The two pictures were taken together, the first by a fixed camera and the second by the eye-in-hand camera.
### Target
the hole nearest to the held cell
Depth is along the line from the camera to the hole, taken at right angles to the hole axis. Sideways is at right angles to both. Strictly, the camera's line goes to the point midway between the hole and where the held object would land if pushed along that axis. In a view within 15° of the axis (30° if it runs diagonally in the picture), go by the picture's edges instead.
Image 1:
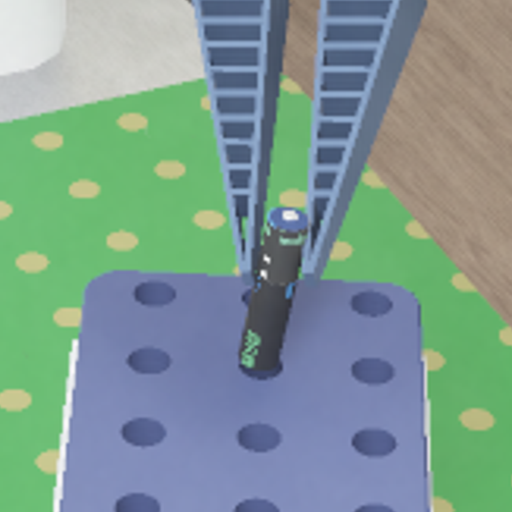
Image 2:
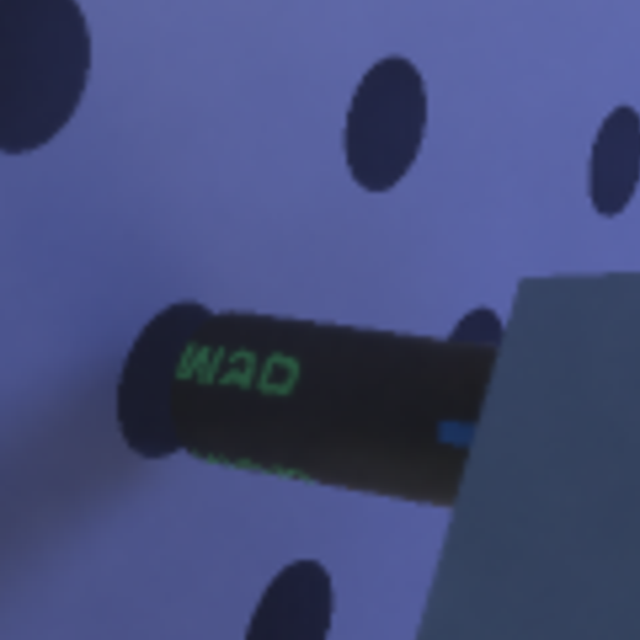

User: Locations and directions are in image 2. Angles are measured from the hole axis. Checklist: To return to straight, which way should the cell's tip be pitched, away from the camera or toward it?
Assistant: The tip should be pitched 6° toward the camera.
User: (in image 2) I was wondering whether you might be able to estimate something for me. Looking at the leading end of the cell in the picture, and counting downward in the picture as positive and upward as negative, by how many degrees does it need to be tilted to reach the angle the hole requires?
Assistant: -5°
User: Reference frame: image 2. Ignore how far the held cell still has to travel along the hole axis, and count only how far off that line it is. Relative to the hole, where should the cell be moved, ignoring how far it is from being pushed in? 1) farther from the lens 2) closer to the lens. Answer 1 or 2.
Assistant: 2
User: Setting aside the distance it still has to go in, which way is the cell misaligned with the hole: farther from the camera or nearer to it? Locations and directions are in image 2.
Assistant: Farther
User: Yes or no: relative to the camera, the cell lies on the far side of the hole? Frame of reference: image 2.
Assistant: Yes
